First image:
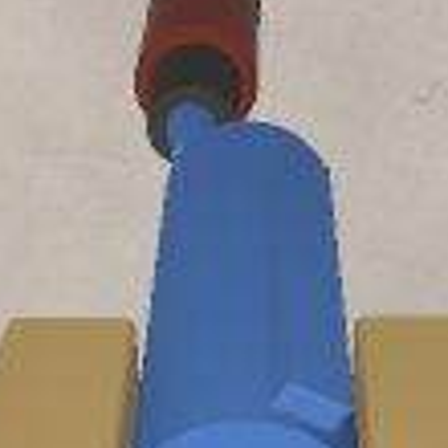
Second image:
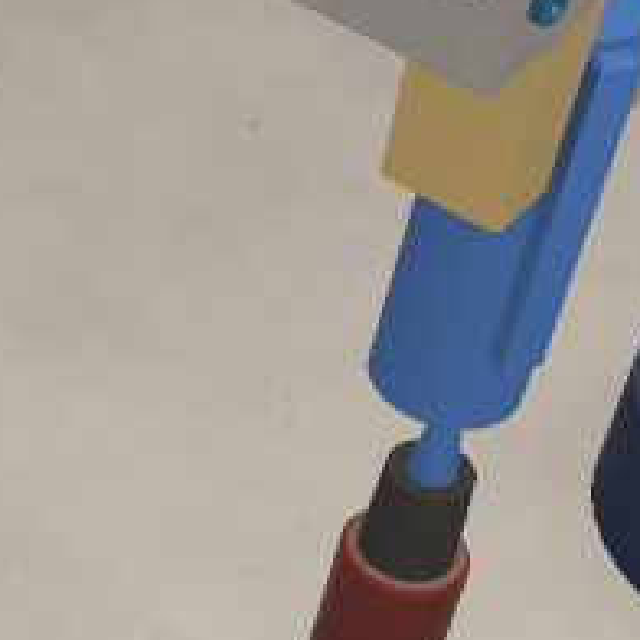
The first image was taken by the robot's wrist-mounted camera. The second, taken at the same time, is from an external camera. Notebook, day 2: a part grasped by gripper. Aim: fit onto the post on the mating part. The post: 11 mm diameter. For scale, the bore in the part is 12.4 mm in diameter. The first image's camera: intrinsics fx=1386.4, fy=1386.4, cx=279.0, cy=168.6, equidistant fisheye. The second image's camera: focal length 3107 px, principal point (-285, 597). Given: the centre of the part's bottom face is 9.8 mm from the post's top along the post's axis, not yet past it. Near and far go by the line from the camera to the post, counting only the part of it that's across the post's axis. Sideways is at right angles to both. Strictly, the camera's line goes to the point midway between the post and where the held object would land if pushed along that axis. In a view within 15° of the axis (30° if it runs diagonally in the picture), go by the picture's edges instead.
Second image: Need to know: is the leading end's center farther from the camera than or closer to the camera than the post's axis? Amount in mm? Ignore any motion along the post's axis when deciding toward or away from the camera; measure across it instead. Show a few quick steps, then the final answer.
The second image: leading end at (444, 378), post at (448, 415)
The first image: leading end at (248, 195), post at (188, 158)
Let g be the gap along the axis, d the offset away from the second image's camera, and s the offset to the right in the second image
s ≈ -1.5 mm
In the second image it looks 3.5 mm out along the axis: 0.77 g + 0.64 d = 3.5
In the first image it looks 6.2 mm across the axis (right is positive): -0.9 d - 0.44 s = 6.2
Solving: g = 9.7 mm, d = -6.2 mm
Answer: 6.2 mm closer
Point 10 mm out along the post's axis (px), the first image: (183, 202)
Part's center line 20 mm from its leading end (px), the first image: (247, 302)
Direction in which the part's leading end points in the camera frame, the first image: [-0.01, -0.43, 0.90]
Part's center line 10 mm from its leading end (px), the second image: (468, 305)
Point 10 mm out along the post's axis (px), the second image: (471, 345)
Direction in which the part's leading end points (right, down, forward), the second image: [-0.07, 0.69, 0.72]
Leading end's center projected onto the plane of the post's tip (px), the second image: (423, 447)
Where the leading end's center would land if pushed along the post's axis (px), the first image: (249, 153)

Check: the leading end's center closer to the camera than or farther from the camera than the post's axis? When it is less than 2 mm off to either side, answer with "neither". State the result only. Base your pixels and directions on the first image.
neither
